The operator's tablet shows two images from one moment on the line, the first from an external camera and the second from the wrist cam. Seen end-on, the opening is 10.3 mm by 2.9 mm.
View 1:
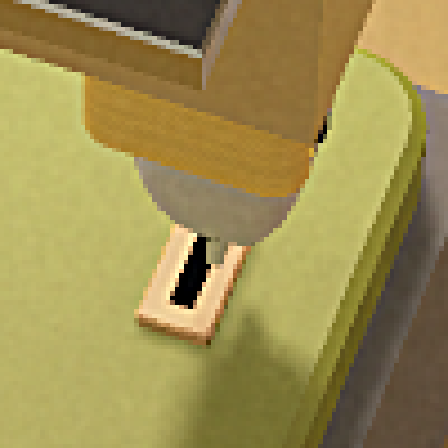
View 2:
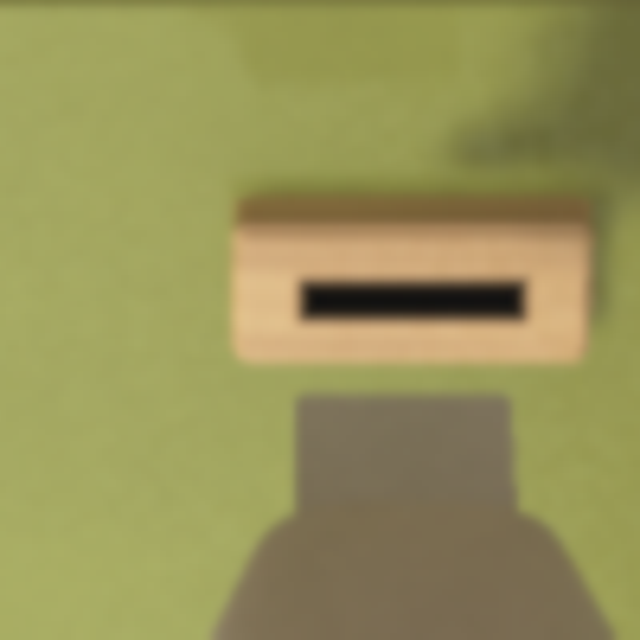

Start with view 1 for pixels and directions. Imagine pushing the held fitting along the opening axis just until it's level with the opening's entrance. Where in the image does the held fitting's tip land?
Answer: [226, 271]
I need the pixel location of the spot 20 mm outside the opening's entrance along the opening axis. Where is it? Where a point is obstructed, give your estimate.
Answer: [200, 168]
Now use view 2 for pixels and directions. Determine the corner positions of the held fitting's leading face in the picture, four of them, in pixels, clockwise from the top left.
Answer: [299, 395], [505, 393], [504, 418], [299, 420]
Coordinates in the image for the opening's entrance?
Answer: [412, 300]
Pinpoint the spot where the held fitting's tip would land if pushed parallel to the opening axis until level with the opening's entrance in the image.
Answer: [398, 251]
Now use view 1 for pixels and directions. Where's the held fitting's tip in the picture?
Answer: [227, 234]
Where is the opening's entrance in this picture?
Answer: [196, 267]
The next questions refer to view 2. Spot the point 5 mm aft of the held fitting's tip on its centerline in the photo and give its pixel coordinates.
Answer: [405, 517]
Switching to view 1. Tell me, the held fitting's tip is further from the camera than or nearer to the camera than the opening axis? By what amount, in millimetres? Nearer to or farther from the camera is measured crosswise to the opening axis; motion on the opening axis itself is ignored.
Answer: nearer, 0.3 mm
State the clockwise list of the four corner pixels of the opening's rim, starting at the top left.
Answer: [200, 225], [225, 233], [192, 310], [167, 302]
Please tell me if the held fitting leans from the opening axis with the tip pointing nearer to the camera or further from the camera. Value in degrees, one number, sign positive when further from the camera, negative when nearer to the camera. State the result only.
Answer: 0.2
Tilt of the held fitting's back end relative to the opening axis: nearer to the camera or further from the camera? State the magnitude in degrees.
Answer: nearer, 0.2°
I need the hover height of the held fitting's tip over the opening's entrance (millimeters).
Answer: 7.7 mm
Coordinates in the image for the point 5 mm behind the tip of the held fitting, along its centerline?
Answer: [228, 209]
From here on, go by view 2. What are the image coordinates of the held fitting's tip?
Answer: [402, 407]
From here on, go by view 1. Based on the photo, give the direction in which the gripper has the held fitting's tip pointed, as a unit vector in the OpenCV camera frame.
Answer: [-0.01, 0.57, 0.82]
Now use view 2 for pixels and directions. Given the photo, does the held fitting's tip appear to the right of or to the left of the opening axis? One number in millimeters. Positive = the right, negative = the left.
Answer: -0.6
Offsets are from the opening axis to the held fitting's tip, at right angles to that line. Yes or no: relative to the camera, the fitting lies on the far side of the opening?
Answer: No
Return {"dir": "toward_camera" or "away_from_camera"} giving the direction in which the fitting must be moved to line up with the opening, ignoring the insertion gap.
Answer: {"dir": "away_from_camera"}
